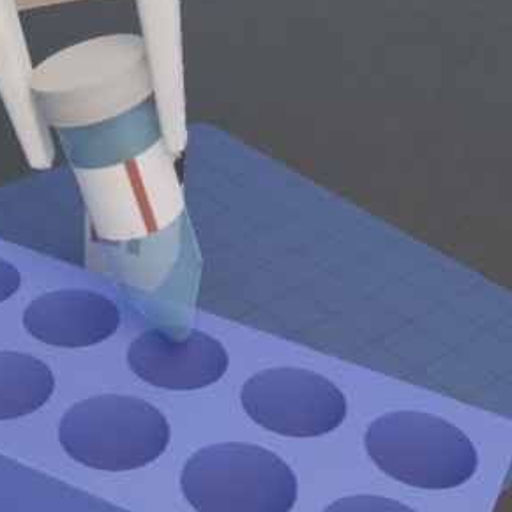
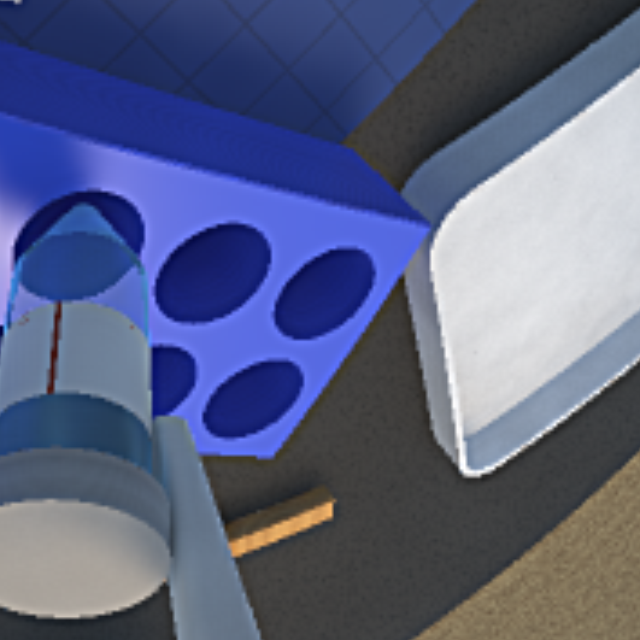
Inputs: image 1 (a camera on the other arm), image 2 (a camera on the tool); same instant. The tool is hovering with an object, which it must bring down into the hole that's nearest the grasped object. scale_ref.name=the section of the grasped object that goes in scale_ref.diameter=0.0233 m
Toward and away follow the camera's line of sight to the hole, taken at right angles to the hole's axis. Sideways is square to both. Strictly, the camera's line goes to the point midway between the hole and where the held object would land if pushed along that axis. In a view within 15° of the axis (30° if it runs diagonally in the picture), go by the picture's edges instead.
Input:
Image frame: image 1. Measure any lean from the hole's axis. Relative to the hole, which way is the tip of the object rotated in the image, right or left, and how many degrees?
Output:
Right, 19 degrees

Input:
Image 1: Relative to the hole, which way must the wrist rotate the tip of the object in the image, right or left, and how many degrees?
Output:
Left, 19 degrees

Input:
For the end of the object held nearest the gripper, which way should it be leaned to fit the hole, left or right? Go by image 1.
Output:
right

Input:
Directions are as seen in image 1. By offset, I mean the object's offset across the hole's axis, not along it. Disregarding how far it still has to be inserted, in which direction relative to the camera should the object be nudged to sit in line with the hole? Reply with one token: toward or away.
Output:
toward

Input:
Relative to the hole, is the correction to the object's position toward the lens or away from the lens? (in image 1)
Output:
Toward the lens

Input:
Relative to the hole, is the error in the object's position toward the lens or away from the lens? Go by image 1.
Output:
Away from the lens
